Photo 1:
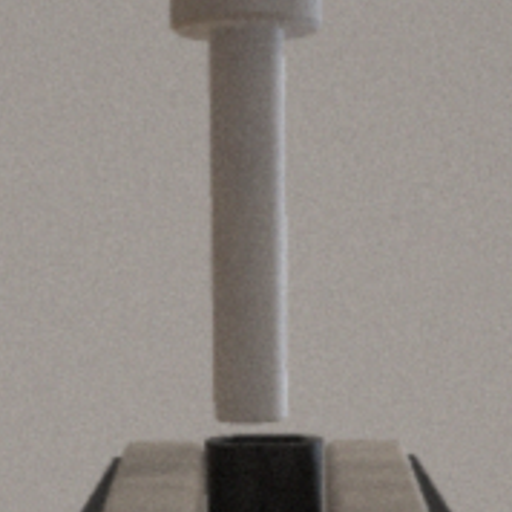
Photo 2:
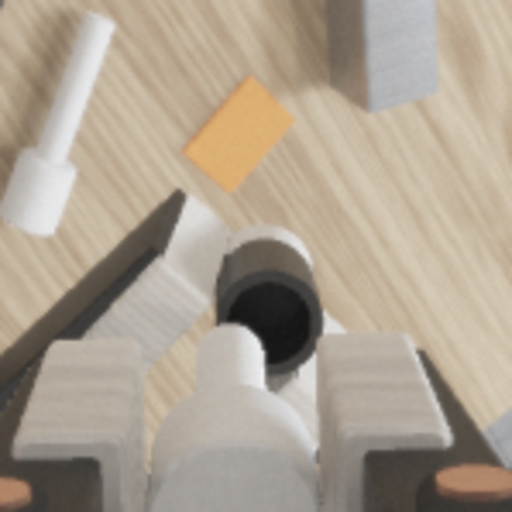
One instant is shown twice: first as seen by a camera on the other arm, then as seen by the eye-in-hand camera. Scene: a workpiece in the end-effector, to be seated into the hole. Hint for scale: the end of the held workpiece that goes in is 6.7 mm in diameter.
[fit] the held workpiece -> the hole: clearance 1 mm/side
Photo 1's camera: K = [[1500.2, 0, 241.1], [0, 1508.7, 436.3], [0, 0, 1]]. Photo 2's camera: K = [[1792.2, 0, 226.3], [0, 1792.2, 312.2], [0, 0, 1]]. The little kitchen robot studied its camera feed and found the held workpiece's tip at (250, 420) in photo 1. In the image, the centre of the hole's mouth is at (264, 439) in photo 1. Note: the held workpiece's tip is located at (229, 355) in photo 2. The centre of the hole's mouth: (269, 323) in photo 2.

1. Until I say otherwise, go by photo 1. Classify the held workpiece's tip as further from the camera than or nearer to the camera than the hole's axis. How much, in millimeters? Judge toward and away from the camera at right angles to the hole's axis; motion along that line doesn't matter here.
4.8 mm nearer
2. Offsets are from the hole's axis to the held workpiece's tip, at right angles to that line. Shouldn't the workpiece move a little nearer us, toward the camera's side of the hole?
No
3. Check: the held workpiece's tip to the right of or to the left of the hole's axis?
left
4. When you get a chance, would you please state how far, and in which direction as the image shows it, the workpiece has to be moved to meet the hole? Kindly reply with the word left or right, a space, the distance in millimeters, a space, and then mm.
right 1.2 mm
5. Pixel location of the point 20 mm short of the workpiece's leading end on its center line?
(247, 196)
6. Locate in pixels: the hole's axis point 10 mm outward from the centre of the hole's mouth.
(263, 332)
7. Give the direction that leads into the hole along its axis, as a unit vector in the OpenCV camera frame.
[0.01, 0.99, 0.10]
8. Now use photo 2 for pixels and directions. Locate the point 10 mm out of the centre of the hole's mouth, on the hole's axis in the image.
(272, 348)
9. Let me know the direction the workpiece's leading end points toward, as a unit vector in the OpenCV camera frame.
[-0.01, -0.23, 0.97]
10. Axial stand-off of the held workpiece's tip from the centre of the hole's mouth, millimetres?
2.2 mm
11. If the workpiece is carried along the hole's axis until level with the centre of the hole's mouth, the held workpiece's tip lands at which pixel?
(229, 349)
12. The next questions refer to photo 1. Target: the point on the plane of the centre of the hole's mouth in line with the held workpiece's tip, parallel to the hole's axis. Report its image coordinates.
(250, 445)
